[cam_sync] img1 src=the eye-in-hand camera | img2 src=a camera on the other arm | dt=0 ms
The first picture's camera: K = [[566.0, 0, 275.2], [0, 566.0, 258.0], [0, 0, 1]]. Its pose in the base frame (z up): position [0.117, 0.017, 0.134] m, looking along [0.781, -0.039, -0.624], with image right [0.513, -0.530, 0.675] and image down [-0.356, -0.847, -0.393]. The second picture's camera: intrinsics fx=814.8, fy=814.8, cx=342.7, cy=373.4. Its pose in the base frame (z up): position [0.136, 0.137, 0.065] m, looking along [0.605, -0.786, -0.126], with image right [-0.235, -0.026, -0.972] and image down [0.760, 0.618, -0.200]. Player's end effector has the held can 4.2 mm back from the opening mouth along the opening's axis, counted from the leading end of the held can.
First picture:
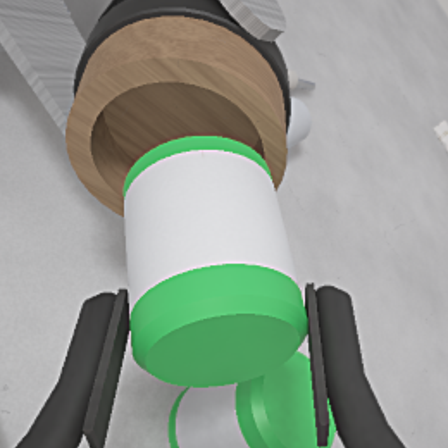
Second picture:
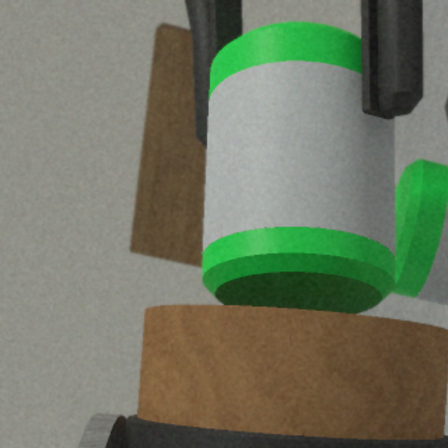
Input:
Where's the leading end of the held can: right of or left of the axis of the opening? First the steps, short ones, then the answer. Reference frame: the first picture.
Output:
Leading end at (198, 184), opening at (178, 157)
Gap along the axis ≈ 4.2 mm
Pushed straight in, it lands at (199, 171)
Its miss has a component of 21.9 px right
Scale that way ≈ 4.98 px/mm
Offset = 21.9 / 4.98 = 4.4 mm
Final answer: Right

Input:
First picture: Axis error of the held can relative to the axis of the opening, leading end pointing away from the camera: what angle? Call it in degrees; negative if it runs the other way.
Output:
-4

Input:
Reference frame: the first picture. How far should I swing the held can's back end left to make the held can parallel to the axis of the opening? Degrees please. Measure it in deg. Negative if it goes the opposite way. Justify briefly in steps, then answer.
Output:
Leading end at (198, 184)
30 mm back along its center line: (217, 312)
If it were straight, that would be at (187, 305)
The difference has a component of 31.7 px right
At about 5.95 px/mm, that's 31.7 / 5.95 = 5.3 mm
Its back end leans asin(5.3 / 30) = 10° that way, so its leading end points left
Final answer: 10

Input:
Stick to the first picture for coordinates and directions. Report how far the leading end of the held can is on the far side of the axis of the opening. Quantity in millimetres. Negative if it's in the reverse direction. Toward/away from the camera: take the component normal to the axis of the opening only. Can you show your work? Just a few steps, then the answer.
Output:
The first picture: leading end at (198, 184), opening at (178, 157)
The second picture: leading end at (299, 297), opening at (299, 323)
Let g be the gap along the axis, d the offset away from the first picture's camera, and s the offset to the right in the first picture
s ≈ 4.4 mm
In the first picture it looks 4.6 mm out along the axis: 0.64 g + 0.77 d - 0.02 s = 4.6
In the second picture it looks 3.8 mm out along the axis: 1.0 g - 0.04 d - 0.06 s = 3.8
Solving: g = 4.2 mm, d = 2.6 mm
Final answer: 2.6

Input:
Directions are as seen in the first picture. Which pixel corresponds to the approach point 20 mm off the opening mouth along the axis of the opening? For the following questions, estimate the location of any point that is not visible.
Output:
(169, 229)

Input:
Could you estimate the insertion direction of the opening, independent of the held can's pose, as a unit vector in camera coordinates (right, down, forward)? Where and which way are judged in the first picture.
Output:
[-0.03, -0.76, 0.65]

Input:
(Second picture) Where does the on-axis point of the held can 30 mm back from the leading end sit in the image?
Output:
(302, 116)

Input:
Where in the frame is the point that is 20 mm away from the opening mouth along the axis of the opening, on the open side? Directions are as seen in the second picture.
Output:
(309, 186)

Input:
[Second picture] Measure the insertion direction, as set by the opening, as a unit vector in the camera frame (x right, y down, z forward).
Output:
[-0.07, 1.00, -0.02]

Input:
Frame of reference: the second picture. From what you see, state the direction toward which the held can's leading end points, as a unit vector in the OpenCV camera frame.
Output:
[-0.01, 0.98, -0.19]

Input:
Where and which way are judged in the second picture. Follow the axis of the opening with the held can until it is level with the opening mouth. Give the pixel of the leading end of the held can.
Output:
(297, 325)
